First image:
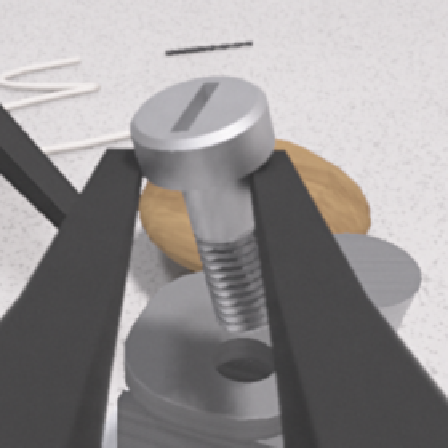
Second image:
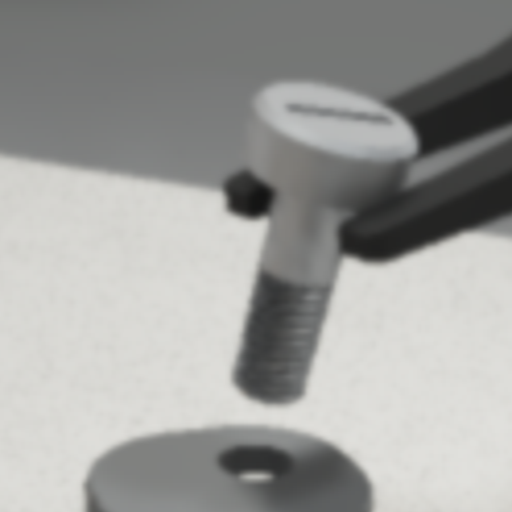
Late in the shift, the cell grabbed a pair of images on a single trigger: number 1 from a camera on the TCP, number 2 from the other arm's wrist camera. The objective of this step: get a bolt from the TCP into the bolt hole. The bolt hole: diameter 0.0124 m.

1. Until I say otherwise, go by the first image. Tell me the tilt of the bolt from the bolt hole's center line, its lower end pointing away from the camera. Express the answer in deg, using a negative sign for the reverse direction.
+3

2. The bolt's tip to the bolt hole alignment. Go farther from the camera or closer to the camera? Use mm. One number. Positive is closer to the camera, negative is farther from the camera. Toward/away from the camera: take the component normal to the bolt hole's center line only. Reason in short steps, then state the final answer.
The first image: lower end at [248, 313], bolt hole at [245, 359]
The second image: lower end at [267, 386], bolt hole at [256, 461]
Let g be the gap along the axis, d the offset away from the first image's camera, and s the offset to the right in the first image
s ≈ 0.2 mm
In the first image it looks 8.0 mm out along the axis: 0.76 g + 0.65 d = 8.0
In the second image it looks 11.3 mm out along the axis: 0.91 g - 0.26 d + 0.34 s = 11.3
Solving: g = 11.9 mm, d = -1.6 mm
Final answer: -1.6

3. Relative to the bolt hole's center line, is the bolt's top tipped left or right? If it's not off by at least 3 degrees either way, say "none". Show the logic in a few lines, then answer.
Lower end at [248, 313]
30 mm back along its center line: [213, 174]
If it were straight, that would be at [256, 167]
The difference has a component of 42.3 px left
At about 5.98 px/mm, that's 42.3 / 5.98 = 7.1 mm
Its top leans asin(7.1 / 30) = 14° that way, so its lower end points right
Final answer: left
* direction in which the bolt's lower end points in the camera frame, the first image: [0.21, 0.88, 0.42]
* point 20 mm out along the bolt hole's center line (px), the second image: [260, 338]
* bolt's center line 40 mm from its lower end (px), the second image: [333, 136]
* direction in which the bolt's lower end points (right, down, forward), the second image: [-0.26, 0.79, 0.55]
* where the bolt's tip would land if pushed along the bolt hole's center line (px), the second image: [264, 458]
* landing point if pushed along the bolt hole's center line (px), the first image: [245, 365]

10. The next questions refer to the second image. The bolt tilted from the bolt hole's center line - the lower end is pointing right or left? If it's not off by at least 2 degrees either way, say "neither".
left

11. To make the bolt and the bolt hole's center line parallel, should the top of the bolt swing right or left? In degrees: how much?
left, 11 degrees

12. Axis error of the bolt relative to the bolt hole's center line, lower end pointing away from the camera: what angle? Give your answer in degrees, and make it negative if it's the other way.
+9

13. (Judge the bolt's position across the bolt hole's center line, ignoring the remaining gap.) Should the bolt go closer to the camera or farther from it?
Closer

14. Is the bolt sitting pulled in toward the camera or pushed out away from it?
Pushed out away from the camera, 1.2 mm.
